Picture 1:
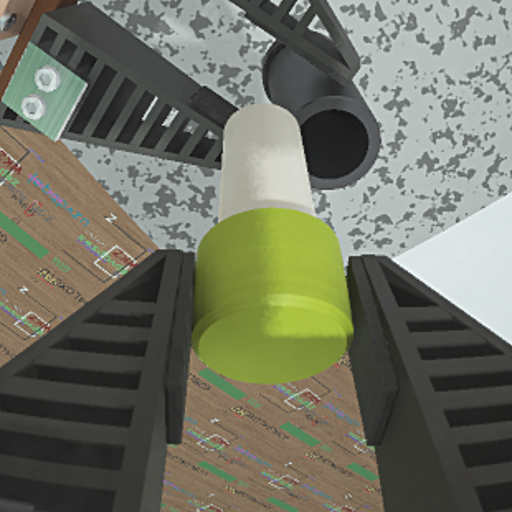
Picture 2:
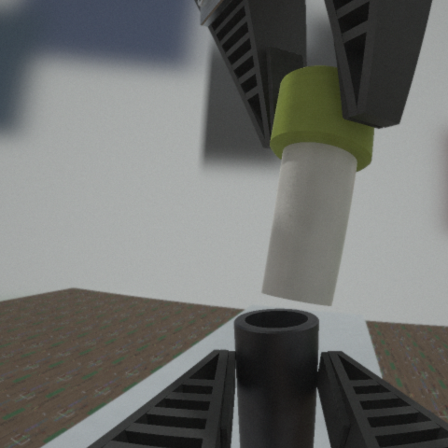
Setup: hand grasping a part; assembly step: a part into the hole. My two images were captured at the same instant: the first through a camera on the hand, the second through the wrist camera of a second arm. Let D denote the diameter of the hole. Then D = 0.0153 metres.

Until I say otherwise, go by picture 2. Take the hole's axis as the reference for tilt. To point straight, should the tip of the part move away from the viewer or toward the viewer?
away
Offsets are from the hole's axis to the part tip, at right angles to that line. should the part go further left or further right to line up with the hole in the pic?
further left
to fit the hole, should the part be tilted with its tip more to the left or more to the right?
right
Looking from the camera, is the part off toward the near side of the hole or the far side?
Near side
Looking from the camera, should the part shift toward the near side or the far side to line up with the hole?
Far side
